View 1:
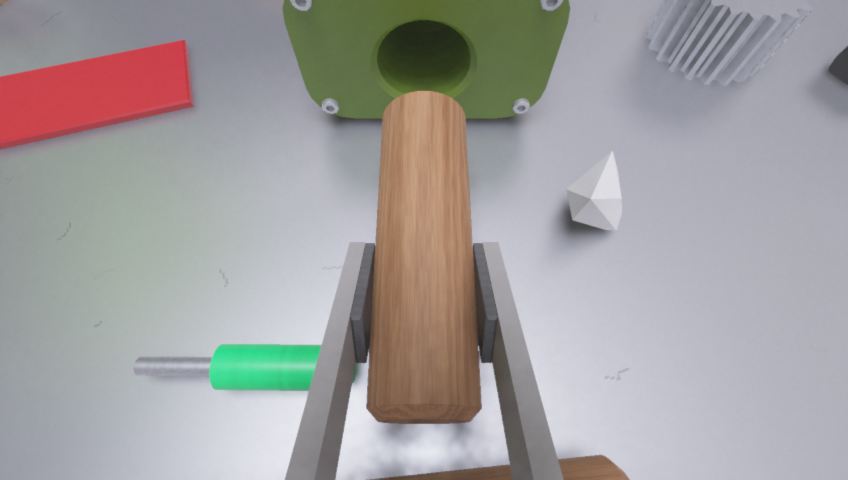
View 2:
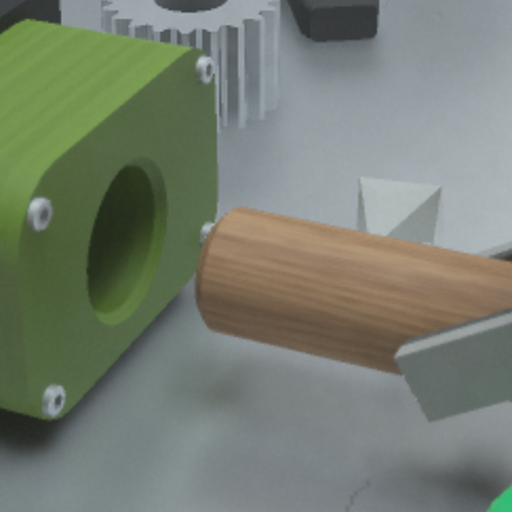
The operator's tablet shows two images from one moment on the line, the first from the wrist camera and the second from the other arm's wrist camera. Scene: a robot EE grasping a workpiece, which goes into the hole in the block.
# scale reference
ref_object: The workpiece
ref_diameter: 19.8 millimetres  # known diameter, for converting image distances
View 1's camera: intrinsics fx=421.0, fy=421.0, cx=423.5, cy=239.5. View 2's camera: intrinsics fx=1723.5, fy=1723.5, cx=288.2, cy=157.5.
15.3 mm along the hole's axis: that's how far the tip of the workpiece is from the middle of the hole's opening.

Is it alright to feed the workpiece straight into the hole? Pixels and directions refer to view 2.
Yes. It's lined up and straight, so slide it straight in.
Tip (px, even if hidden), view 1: (423, 115)
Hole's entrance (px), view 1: (423, 66)
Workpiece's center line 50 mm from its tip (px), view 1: (423, 319)
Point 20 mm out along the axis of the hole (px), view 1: (423, 127)
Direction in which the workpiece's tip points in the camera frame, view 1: [0.00, -0.90, 0.44]
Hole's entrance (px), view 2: (128, 241)
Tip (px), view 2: (216, 266)
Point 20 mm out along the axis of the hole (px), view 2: (244, 266)
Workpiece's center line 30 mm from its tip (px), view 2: (399, 307)
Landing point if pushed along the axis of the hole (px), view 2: (129, 247)
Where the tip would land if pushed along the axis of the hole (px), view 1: (423, 70)
